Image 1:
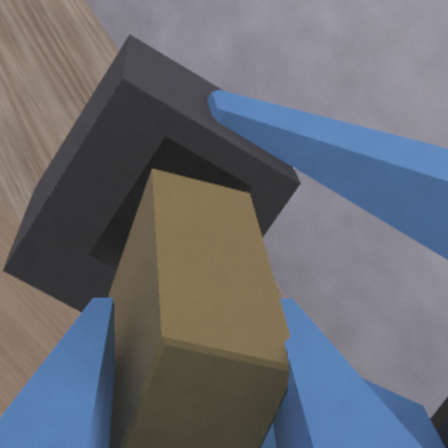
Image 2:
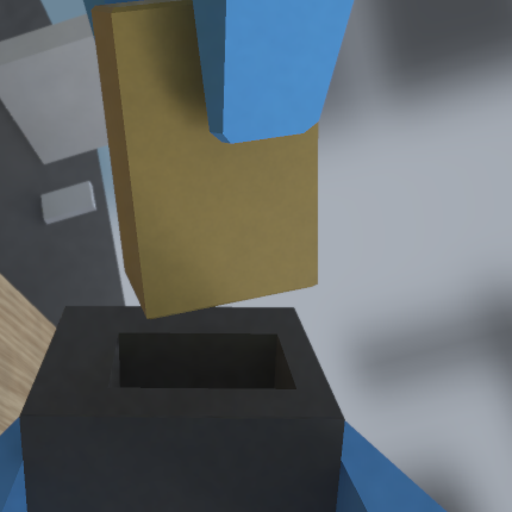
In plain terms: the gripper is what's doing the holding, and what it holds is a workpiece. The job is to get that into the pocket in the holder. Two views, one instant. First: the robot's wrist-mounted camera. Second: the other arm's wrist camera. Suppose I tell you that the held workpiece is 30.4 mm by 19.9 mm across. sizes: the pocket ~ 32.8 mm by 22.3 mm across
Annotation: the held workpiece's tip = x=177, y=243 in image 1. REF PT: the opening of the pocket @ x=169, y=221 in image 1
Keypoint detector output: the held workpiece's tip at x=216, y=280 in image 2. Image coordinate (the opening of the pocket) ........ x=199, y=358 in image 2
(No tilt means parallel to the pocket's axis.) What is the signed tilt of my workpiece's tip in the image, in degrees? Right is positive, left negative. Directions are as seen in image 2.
5°
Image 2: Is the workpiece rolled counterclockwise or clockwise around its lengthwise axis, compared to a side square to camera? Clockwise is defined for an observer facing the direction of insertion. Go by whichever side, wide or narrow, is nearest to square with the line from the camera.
counterclockwise
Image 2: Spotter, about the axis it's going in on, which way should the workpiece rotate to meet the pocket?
Clockwise
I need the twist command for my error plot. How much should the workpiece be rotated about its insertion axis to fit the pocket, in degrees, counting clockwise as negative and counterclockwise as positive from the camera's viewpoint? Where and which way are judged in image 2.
-15°
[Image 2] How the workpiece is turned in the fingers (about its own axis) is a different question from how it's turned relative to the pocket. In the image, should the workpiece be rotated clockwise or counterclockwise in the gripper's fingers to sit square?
counterclockwise
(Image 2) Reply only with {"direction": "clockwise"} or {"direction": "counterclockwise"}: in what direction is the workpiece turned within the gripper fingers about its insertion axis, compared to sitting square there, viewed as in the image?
{"direction": "clockwise"}
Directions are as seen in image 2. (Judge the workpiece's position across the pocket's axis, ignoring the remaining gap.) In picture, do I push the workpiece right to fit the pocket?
No
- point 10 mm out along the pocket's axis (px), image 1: x=170, y=241
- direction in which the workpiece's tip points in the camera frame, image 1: [-0.05, -0.38, 0.92]
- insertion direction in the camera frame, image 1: [-0.02, -0.26, 0.97]
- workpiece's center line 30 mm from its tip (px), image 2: x=205, y=116
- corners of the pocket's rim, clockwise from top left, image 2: x=118, y=332, x=277, y=333, x=296, y=389, x=107, y=387
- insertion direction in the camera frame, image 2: [0.00, 0.95, 0.31]
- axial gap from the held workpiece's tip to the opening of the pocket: 15.7 mm
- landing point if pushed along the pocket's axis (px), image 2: x=214, y=358
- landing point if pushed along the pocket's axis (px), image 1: x=175, y=210
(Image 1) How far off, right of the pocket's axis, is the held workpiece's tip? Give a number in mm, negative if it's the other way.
1.4
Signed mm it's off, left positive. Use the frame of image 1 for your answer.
-1.4 mm
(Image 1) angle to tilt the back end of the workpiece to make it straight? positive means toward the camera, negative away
+7°
